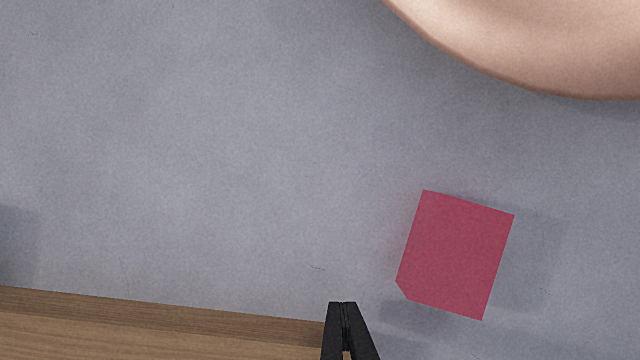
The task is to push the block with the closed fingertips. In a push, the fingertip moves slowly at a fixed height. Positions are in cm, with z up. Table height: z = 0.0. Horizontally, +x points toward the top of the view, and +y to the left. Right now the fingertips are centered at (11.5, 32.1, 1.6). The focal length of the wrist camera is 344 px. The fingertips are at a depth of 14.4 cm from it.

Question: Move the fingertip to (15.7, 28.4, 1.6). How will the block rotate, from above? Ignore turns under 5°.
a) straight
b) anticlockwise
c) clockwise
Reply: c
